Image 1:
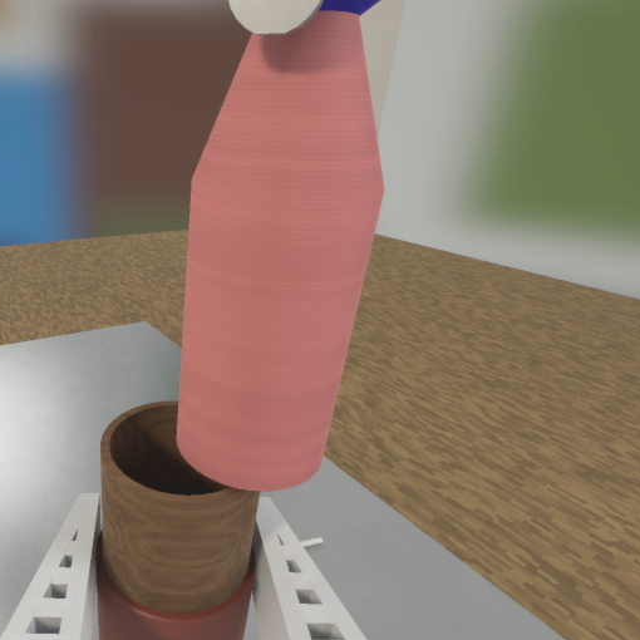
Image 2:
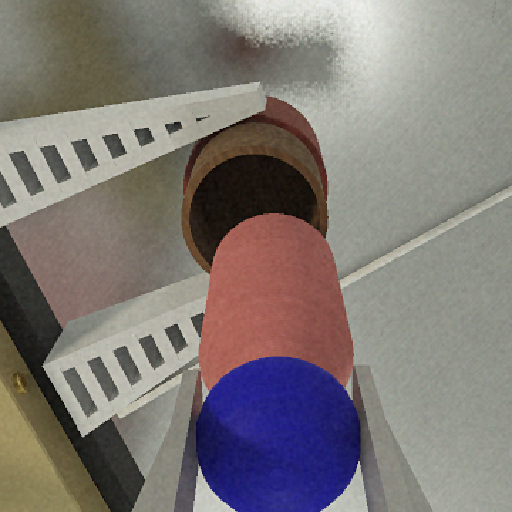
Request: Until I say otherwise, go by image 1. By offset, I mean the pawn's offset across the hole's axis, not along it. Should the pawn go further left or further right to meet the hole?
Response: left
